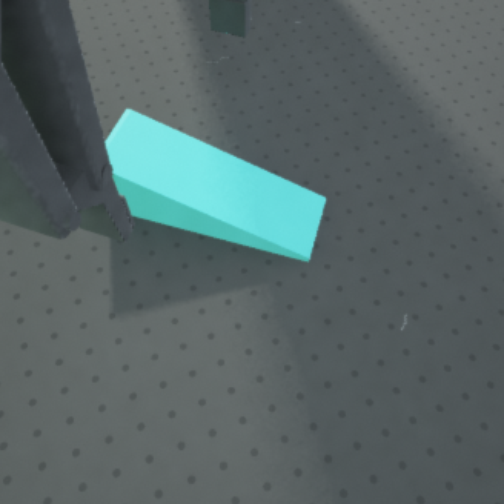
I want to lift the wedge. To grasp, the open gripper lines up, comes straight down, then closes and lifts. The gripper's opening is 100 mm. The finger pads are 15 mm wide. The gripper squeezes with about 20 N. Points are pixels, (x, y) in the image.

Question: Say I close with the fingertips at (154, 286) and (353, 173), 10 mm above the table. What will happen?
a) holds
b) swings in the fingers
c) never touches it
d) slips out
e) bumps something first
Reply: d
